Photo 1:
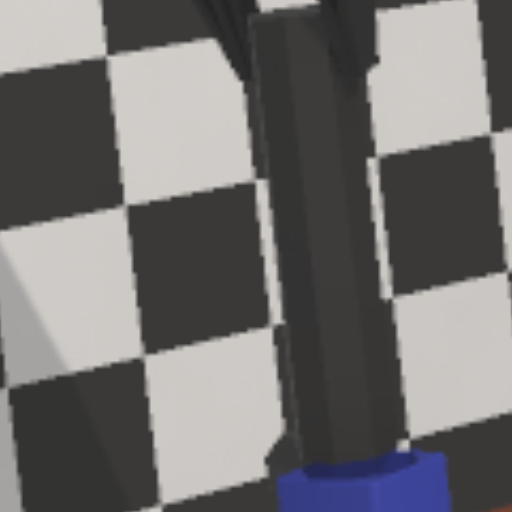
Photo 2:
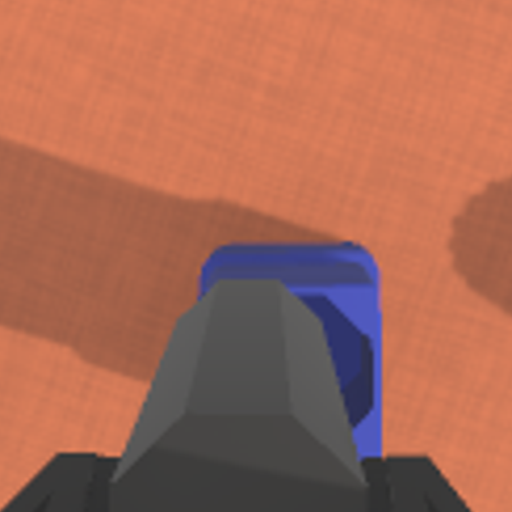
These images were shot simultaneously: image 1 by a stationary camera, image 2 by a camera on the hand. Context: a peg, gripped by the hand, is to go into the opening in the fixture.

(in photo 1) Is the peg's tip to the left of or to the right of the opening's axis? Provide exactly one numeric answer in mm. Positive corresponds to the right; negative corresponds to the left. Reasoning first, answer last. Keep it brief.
Leading end at (348, 450), opening at (360, 465)
Gap along the axis ≈ 2.1 mm
Pushed straight in, it lands at (349, 459)
Its miss has a component of 10.0 px to the left
Scale that way ≈ 4.64 px/mm
Offset = 10.0 / 4.64 = 2.2 mm
So: -2.2
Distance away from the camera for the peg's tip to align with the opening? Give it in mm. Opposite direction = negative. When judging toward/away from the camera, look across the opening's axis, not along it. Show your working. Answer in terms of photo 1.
Leading end at (348, 450), opening at (360, 465)
Gap along the axis ≈ 2.1 mm
Pushed straight in, it lands at (349, 459)
Its miss has a component of 7.1 px further from the camera
Scale that way ≈ 1.0 px/mm
Offset = 7.1 / 1.0 = 7.1 mm
So: -7.1
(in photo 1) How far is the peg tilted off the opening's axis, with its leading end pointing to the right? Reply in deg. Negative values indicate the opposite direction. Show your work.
Leading end at (348, 450)
50 mm back along its center line: (322, 223)
If it were straight, that would be at (322, 222)
The difference has a component of 0.7 px to the right
At about 4.63 px/mm, that's 0.7 / 4.63 = 0.2 mm
Its back end leans asin(0.2 / 50) = 0° that way
So: 0
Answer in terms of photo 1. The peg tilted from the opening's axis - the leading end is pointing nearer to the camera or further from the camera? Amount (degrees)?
further, 2°
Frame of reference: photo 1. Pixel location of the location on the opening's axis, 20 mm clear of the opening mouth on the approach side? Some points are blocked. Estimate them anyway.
(349, 373)
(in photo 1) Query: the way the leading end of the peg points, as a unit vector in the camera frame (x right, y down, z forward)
[0.11, 0.99, 0.07]
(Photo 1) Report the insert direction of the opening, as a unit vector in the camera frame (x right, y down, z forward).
[0.11, 0.99, 0.04]
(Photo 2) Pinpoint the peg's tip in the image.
(248, 351)
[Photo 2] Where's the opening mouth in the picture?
(290, 376)
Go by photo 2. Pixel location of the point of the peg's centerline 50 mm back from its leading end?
(244, 422)
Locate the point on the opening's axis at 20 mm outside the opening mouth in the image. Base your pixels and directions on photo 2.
(290, 400)
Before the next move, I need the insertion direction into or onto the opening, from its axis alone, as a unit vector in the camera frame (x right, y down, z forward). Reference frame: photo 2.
[0.00, 0.06, 1.00]
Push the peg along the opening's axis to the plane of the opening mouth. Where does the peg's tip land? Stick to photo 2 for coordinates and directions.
(249, 349)
